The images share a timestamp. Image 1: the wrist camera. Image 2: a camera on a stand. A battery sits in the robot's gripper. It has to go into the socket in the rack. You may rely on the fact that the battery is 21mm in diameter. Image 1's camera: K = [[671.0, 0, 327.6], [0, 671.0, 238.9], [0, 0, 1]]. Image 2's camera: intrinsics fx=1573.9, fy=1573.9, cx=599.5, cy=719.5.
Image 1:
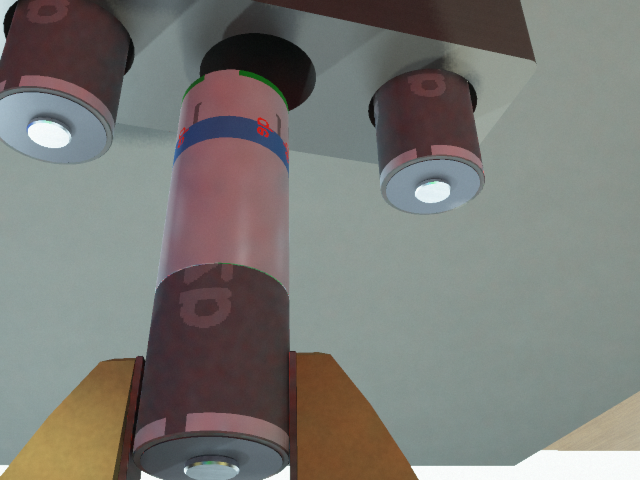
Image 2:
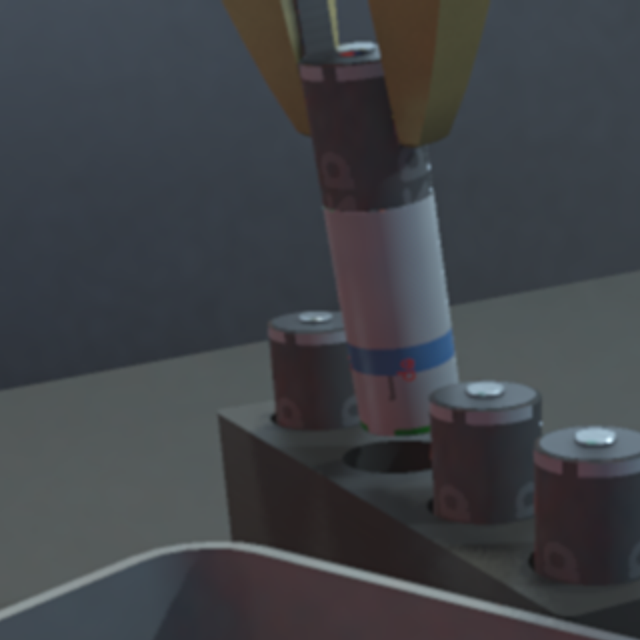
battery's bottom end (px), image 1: (235, 111)
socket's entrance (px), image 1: (258, 77)
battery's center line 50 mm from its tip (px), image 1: (220, 332)
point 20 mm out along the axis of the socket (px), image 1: (255, 155)
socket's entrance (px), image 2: (399, 456)
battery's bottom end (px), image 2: (411, 419)
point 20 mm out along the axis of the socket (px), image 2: (393, 361)
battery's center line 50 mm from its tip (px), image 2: (373, 167)
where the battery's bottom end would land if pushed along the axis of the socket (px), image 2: (414, 460)
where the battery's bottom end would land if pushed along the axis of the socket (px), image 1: (237, 78)
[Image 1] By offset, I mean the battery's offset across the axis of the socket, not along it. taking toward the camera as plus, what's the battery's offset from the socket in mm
-1 mm
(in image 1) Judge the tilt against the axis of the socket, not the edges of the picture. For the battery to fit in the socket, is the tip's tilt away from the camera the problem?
Yes
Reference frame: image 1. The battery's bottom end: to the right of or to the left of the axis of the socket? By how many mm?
left, 4 mm
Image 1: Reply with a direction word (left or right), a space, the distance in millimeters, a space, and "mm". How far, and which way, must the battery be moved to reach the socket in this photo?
right 4 mm
